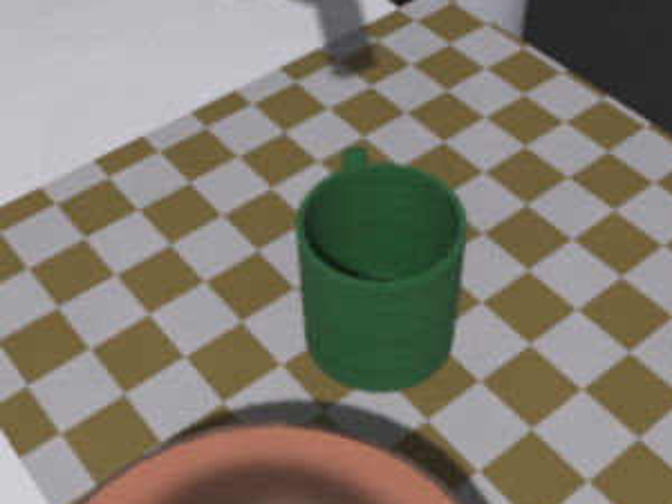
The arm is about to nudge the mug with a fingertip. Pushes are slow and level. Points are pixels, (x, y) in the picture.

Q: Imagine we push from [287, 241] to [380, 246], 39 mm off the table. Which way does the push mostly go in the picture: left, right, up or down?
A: right

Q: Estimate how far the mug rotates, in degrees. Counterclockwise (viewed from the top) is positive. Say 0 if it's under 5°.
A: -32
